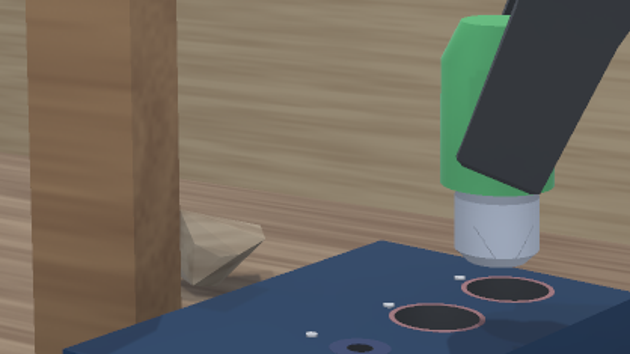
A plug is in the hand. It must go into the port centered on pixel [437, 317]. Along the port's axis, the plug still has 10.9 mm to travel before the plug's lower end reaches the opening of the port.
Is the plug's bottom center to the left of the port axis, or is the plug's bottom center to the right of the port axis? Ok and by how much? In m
0.010 m right
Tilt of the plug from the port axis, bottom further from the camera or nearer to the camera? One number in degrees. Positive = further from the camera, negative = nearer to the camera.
0
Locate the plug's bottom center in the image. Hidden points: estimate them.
[496, 259]
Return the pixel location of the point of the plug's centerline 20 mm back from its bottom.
[497, 149]
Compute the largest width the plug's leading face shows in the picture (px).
59
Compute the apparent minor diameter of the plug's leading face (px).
15
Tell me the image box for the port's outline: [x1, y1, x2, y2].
[394, 305, 479, 330]
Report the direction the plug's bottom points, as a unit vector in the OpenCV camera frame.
[0.03, 0.99, 0.14]
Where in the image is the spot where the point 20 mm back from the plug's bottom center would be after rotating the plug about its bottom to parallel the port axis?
[497, 149]
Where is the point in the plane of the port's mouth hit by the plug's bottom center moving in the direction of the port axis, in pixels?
[495, 318]
